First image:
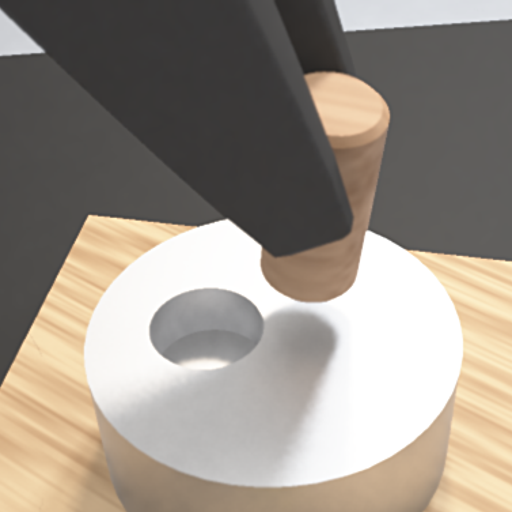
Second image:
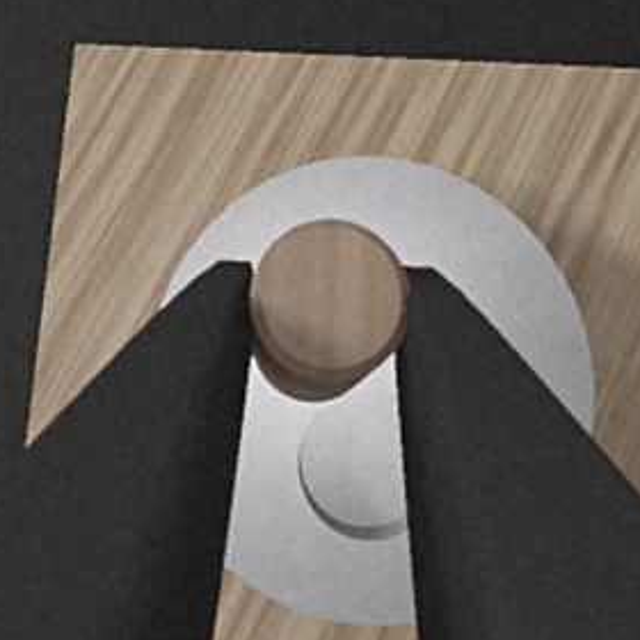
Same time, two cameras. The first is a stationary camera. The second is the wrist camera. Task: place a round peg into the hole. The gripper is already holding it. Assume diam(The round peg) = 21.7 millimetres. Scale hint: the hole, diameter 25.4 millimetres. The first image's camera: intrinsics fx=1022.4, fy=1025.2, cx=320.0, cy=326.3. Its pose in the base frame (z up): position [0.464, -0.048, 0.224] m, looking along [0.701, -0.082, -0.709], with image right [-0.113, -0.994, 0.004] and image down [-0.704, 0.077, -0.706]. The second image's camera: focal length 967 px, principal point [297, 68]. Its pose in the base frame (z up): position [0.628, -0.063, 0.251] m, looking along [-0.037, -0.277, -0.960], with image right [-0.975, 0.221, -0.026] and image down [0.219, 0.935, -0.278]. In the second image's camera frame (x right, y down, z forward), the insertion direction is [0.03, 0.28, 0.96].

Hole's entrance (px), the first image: [206, 326]
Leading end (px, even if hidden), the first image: [308, 270]
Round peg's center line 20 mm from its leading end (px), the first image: [318, 203]
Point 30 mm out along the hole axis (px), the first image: [195, 220]
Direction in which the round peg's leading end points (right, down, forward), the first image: [-0.11, 0.64, 0.76]
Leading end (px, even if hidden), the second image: [312, 338]
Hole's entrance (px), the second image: [368, 463]
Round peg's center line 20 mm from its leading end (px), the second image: [319, 322]
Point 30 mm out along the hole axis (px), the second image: [377, 486]
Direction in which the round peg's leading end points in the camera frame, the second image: [-0.04, 0.38, 0.92]
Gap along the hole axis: 9.9 mm
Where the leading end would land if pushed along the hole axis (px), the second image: [313, 339]
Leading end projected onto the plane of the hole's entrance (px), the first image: [308, 303]
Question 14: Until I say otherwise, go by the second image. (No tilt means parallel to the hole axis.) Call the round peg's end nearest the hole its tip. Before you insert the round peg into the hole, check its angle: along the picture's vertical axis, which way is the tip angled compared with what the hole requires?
Down
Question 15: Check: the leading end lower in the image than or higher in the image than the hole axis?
Higher
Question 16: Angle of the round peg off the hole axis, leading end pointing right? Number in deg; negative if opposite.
-4
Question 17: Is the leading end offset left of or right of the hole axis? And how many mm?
9.9 mm left
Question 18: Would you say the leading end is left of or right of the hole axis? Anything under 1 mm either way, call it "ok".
Left
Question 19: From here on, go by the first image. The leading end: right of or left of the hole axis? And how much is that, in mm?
23.0 mm right
